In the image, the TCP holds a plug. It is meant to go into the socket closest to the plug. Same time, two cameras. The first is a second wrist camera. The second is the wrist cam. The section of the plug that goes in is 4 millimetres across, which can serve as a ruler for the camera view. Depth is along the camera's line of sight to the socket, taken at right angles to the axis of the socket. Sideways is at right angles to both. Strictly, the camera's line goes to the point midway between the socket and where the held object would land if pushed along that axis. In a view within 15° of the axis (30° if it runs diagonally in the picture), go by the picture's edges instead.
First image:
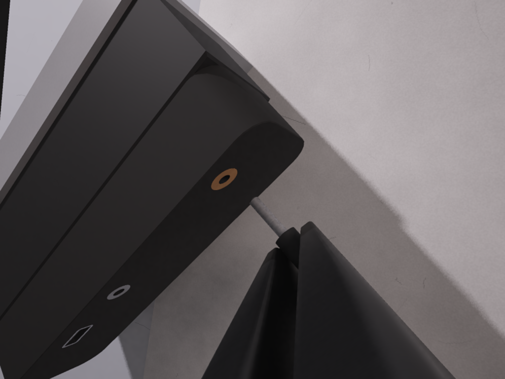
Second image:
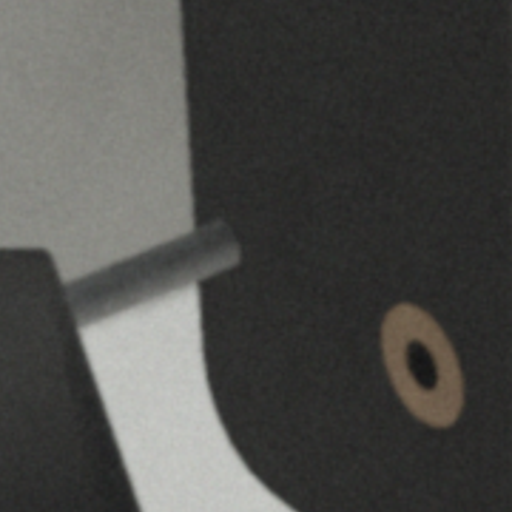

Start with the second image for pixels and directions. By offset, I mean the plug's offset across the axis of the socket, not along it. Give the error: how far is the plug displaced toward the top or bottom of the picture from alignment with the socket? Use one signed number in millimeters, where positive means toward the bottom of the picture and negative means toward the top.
-14.6 mm
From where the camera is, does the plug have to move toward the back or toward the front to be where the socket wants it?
front
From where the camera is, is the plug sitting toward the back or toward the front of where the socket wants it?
back
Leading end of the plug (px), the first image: x=253, y=199
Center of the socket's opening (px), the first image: x=224, y=179
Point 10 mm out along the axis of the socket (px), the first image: x=242, y=203
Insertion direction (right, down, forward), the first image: [-0.58, -0.73, 0.35]
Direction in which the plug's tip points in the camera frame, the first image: [-0.62, -0.69, 0.37]
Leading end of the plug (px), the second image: x=231, y=240
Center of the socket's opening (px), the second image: x=421, y=365
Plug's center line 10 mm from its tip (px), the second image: x=133, y=280
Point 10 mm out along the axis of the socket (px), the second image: x=319, y=405
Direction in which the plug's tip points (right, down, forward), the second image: [0.86, -0.26, 0.44]
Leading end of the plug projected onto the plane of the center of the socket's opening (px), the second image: x=270, y=227
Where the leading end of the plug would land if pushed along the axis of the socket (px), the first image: x=246, y=191
